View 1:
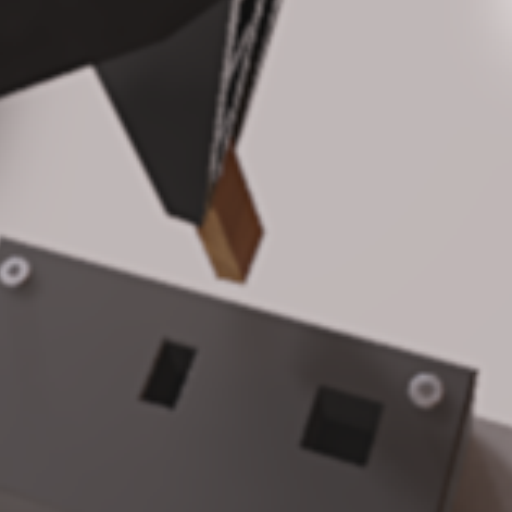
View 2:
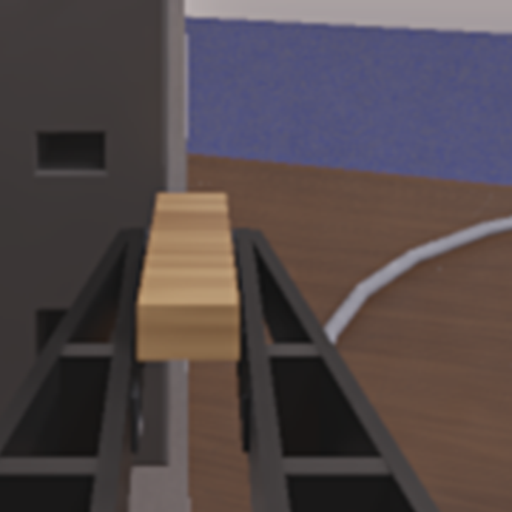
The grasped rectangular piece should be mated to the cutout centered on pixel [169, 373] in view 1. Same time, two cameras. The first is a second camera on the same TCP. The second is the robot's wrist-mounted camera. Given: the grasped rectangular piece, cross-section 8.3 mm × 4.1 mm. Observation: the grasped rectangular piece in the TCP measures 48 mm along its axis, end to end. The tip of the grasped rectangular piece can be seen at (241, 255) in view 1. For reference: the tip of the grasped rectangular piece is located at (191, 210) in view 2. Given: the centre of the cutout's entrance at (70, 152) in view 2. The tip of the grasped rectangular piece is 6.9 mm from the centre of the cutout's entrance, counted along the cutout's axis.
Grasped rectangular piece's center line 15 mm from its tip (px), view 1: (217, 195)
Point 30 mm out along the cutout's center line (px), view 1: (131, 265)
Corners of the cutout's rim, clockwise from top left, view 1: (165, 338), (198, 348), (174, 409), (140, 399)
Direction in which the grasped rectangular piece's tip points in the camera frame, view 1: [0.21, 0.62, 0.76]
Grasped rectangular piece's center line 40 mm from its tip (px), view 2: (189, 304)
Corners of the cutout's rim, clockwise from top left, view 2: (37, 133), (105, 133), (105, 171), (36, 172)
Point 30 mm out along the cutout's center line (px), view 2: (40, 230)
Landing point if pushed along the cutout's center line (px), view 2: (191, 193)
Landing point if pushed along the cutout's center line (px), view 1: (246, 280)
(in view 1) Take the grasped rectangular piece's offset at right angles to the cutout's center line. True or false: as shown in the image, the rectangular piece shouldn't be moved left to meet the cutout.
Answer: False
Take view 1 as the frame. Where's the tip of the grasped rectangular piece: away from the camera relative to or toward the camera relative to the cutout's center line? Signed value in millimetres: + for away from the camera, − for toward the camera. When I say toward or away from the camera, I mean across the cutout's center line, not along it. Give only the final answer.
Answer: 10.2
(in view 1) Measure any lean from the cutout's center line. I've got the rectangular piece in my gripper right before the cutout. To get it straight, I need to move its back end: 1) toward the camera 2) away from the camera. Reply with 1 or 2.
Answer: 1
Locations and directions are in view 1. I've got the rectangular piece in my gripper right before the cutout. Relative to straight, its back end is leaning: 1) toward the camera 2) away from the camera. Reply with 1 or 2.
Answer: 2
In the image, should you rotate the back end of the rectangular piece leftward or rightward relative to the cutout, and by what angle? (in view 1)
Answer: Rightward, 5°
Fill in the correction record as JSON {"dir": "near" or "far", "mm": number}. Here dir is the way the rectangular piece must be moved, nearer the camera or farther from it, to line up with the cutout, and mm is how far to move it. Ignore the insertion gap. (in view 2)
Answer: {"dir": "near", "mm": 2.1}
